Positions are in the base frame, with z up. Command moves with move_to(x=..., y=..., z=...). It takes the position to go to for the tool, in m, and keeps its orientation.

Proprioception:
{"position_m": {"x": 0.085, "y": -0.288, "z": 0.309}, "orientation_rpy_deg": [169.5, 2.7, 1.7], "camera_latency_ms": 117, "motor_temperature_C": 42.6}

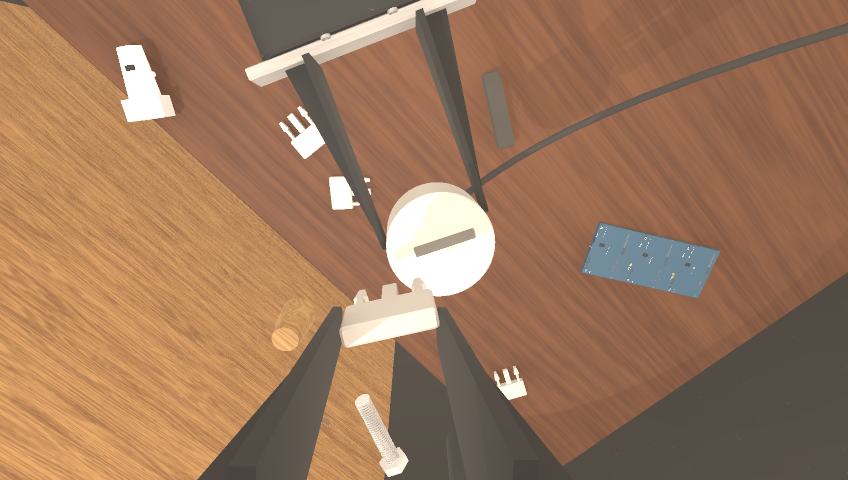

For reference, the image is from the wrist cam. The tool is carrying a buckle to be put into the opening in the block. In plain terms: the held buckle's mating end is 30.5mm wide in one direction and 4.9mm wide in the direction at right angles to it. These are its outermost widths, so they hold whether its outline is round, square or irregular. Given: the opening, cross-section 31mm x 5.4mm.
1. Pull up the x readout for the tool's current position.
0.085
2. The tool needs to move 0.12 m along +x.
move_to(x=0.205, y=-0.288, z=0.309)
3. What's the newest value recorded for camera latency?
117 ms
